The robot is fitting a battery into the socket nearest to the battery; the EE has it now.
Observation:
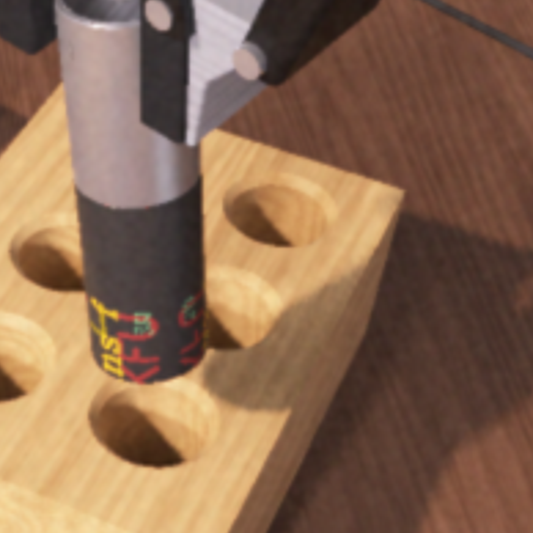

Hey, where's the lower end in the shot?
x=149, y=346

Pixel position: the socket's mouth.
x=154, y=418

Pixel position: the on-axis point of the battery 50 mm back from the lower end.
x=132, y=106

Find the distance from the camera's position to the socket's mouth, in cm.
29.3 cm

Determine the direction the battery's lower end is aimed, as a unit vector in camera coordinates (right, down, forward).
[0.11, 0.72, 0.68]

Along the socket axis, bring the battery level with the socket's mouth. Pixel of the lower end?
x=138, y=432

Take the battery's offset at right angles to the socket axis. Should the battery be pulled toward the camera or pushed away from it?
pushed

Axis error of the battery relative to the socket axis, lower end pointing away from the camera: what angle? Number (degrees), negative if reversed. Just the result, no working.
-3.6

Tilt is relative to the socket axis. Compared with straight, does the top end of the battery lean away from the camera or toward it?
away

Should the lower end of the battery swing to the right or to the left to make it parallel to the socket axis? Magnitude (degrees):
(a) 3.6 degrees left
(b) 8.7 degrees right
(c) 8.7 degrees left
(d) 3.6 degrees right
c
